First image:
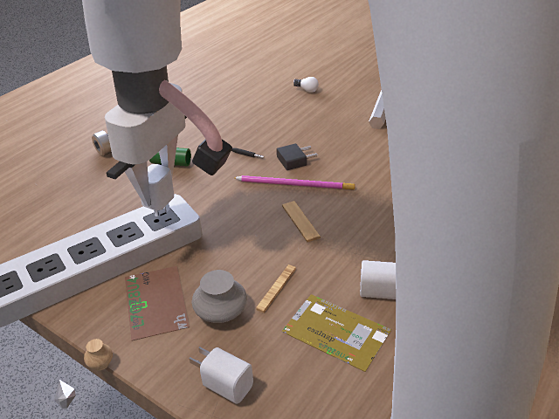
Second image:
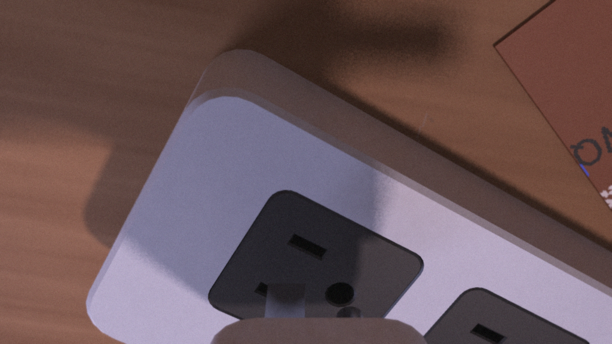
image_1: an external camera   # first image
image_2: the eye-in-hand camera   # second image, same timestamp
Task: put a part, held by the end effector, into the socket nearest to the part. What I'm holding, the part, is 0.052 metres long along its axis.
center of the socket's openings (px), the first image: (161, 218)
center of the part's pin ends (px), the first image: (160, 212)
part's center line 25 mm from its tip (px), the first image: (157, 193)
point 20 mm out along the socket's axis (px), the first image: (158, 204)
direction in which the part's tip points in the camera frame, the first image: [-0.01, 0.77, 0.63]
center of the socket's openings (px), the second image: (314, 282)
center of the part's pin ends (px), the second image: (316, 315)
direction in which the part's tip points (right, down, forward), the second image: [0.00, -0.41, 0.91]
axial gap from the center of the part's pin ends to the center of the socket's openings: 9.3 mm
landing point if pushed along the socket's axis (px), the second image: (314, 282)
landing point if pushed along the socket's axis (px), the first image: (161, 218)
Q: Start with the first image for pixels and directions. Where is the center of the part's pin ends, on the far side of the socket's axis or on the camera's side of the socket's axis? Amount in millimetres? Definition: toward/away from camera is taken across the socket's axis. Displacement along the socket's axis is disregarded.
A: 0.0 mm
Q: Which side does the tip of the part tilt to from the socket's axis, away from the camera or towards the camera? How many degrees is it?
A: 1 deg away
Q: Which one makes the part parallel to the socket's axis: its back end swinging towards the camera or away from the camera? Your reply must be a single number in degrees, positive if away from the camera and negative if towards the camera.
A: 1
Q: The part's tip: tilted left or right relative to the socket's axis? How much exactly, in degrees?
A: 2 deg left
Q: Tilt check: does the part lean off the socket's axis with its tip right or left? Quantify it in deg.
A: 2 deg left
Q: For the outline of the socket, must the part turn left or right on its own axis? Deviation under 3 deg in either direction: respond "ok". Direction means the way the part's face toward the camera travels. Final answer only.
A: left
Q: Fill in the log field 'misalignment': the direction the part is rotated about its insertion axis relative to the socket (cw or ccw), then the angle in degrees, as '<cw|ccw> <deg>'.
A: ccw 31
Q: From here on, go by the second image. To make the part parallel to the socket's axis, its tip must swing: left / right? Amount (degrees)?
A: 1 deg left
